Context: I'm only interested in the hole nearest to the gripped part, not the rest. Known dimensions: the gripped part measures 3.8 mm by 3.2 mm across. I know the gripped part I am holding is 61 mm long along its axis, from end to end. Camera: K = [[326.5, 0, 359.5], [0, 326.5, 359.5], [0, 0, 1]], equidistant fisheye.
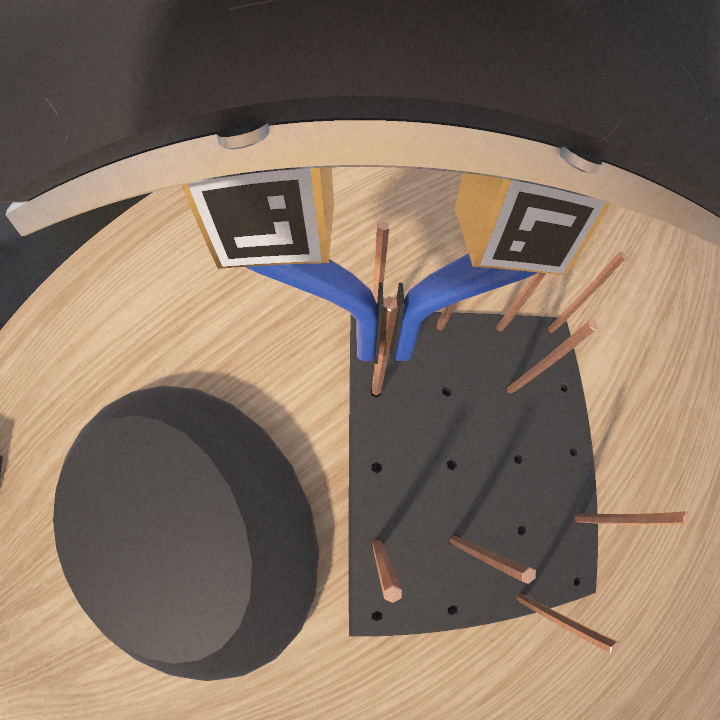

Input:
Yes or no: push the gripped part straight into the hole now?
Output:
Yes. It's lined up and straight, so push it straight in.
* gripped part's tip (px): [376, 390]
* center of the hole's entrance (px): [376, 391]
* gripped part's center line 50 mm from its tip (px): [386, 328]
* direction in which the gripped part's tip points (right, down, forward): [0.00, 0.38, 0.93]
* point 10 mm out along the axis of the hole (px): [377, 383]
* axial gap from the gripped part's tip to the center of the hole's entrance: 1.2 mm
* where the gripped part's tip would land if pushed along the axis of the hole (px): [376, 391]
